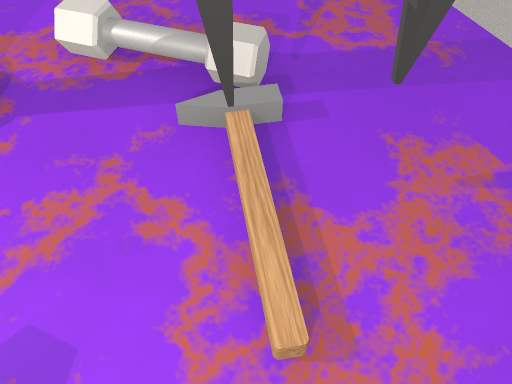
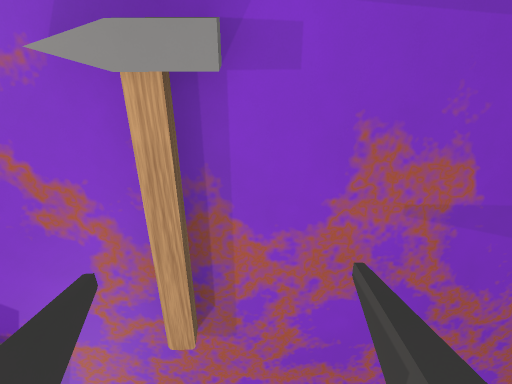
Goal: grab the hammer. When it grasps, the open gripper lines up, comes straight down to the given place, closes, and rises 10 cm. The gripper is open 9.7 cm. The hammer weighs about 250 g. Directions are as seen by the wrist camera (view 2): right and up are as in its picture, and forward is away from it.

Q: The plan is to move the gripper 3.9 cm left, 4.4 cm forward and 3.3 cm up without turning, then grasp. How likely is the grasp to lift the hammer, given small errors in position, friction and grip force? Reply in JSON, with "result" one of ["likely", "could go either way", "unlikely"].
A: {"result": "unlikely"}

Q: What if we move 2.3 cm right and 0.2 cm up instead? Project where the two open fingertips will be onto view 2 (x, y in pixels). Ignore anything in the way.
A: (157, 273) and (412, 262)

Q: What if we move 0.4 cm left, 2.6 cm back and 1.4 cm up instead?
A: (42, 254) and (362, 242)

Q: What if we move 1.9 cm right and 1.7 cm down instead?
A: (146, 324) and (402, 313)
